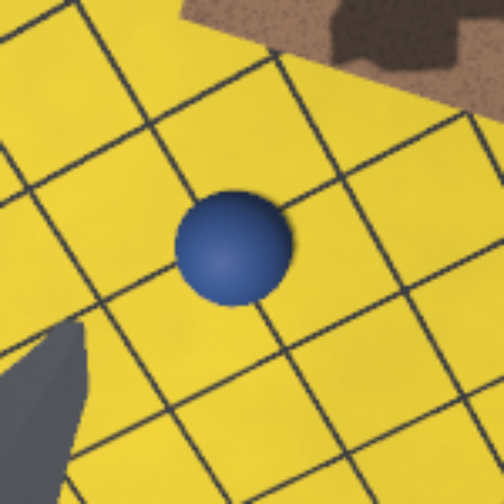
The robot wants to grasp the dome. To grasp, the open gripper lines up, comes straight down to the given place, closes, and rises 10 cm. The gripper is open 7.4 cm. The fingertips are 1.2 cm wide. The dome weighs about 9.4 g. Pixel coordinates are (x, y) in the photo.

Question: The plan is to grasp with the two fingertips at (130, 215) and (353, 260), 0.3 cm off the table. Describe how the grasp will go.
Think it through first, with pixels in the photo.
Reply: Way in: clear.
The fingers overlap it by 1.6 cm from their tips.
Width at the pads: 3.8 cm
Once gripped, the pads press on it about 15° from head-on.
Weight: about 9.4 g
Center of mass: (233, 254), 0.5 cm horizontally from the middle of where it's gripped
The pads can hold that.
Answer: It's held firmly, and lifts cleanly.
